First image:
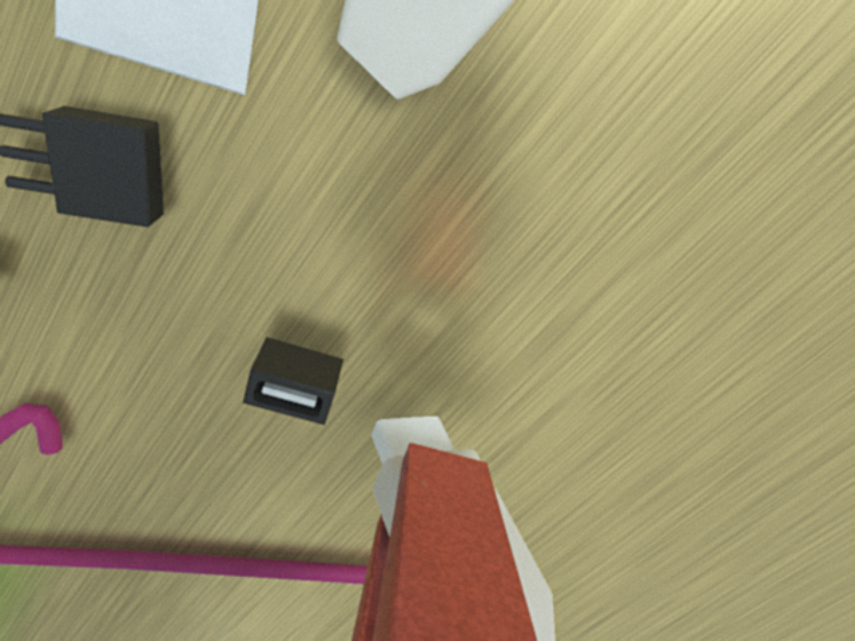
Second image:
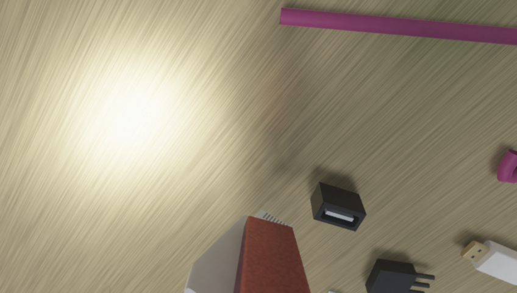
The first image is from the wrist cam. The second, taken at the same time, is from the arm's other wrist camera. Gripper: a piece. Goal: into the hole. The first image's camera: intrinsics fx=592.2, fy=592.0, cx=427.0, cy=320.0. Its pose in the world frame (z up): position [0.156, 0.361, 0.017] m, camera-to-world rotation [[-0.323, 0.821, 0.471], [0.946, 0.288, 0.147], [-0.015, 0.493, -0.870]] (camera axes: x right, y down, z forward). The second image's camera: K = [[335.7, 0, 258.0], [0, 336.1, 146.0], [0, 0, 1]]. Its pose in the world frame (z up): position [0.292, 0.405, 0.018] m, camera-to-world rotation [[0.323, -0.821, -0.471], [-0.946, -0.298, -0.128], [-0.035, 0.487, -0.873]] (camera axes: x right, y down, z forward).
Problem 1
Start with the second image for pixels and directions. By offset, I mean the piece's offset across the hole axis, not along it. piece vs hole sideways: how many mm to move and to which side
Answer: 21.2 mm, right
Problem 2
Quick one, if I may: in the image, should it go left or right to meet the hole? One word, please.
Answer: right
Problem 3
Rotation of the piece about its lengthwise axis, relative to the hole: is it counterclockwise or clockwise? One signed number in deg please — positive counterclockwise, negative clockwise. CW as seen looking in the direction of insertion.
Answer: 1
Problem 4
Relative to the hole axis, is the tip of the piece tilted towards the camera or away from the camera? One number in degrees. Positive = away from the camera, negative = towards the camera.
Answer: 17
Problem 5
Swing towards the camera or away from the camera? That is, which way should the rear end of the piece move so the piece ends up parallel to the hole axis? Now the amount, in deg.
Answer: 17° away
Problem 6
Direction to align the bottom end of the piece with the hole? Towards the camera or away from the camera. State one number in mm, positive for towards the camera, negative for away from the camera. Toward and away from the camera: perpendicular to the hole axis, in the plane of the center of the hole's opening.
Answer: -5.4
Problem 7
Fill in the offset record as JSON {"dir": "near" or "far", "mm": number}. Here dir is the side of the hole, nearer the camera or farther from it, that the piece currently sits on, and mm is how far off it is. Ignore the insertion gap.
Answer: {"dir": "near", "mm": 5.4}
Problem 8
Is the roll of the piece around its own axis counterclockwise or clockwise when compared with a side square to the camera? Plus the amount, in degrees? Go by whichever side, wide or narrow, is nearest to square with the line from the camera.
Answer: 12° counterclockwise
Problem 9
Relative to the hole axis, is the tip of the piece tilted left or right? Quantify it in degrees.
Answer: 20° right
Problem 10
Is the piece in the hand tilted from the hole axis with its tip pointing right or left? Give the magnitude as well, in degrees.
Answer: 20° right
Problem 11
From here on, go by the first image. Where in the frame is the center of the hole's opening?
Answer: (288, 399)
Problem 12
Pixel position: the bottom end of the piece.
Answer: (405, 425)
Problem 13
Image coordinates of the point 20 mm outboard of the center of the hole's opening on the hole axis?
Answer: (259, 478)
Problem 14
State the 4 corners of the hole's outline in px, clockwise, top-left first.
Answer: (256, 379), (324, 398), (318, 418), (251, 400)
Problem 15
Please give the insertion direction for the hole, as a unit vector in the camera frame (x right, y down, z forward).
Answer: [0.01, -0.49, 0.87]
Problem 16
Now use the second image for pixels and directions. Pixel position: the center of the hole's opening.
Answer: (340, 217)
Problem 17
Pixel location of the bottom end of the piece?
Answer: (275, 223)
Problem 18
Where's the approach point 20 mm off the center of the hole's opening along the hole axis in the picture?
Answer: (352, 265)
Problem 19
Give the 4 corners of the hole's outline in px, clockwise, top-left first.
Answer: (325, 207), (360, 217), (353, 228), (319, 218)
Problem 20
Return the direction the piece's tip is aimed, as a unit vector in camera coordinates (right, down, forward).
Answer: [0.41, -0.25, 0.88]
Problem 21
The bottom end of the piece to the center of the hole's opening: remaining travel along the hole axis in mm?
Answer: 5.3 mm
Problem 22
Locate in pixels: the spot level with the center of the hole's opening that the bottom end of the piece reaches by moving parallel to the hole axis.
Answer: (275, 212)
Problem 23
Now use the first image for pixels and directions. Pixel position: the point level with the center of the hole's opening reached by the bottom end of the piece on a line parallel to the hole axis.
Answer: (406, 407)
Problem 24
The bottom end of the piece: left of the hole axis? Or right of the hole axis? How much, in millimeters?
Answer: 21.6 mm right
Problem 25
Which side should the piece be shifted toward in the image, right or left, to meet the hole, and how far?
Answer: Left, 21.6 mm
